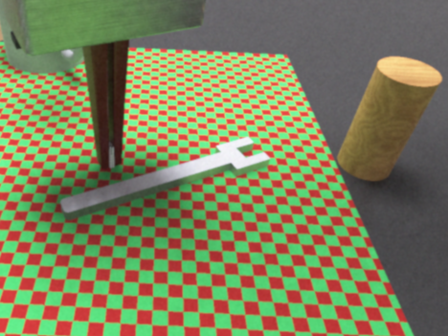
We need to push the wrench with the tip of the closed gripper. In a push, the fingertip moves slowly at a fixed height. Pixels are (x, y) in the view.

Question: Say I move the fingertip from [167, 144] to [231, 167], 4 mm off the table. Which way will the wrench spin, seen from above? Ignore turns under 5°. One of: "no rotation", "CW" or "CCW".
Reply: CW
